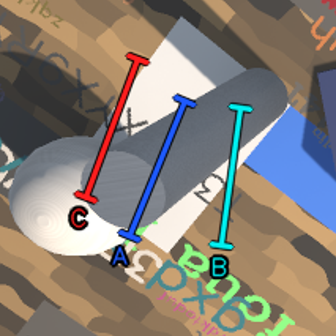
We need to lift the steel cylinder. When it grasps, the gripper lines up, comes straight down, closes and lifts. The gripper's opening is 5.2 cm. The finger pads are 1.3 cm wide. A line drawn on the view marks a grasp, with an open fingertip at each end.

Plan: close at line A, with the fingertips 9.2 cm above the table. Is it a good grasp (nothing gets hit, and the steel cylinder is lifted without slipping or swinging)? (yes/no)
yes
